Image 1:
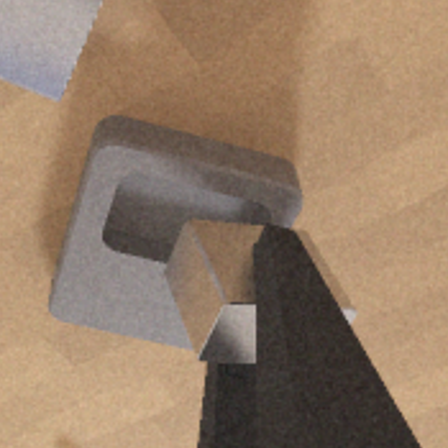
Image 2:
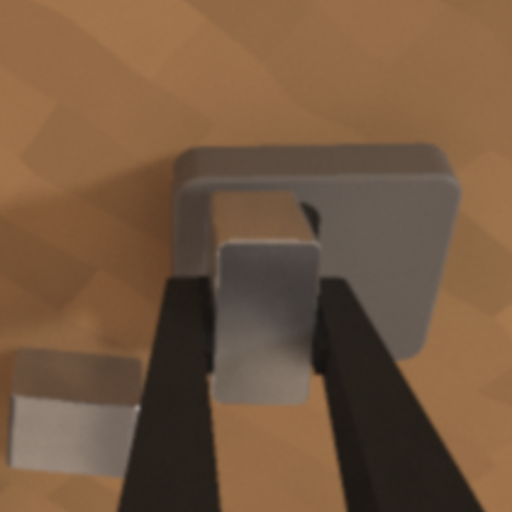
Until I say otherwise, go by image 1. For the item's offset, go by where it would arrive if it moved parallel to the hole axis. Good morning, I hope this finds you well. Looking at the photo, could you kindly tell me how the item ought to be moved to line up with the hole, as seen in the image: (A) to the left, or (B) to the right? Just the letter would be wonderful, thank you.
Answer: A
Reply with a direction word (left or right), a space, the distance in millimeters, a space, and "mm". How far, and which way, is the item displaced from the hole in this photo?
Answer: right 10.9 mm
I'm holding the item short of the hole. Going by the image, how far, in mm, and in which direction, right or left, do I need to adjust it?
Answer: 10.9 mm, left
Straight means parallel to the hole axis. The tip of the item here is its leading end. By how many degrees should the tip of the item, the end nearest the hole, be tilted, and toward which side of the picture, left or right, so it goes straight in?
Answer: 14° to the right
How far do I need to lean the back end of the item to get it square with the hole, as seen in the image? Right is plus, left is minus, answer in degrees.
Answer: -14°
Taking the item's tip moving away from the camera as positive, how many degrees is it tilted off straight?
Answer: -6°
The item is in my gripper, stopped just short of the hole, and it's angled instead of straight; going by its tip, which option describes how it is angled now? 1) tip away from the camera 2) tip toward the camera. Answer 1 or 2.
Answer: 2
